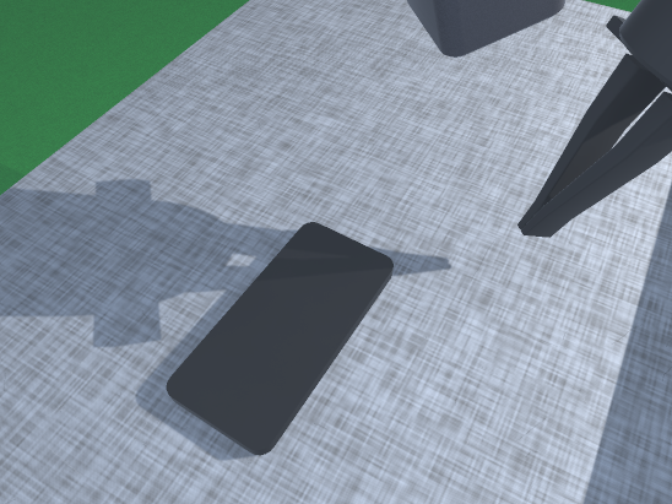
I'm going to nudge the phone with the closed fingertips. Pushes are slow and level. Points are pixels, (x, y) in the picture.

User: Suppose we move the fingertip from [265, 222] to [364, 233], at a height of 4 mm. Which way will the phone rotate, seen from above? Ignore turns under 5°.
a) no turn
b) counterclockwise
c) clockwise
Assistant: c
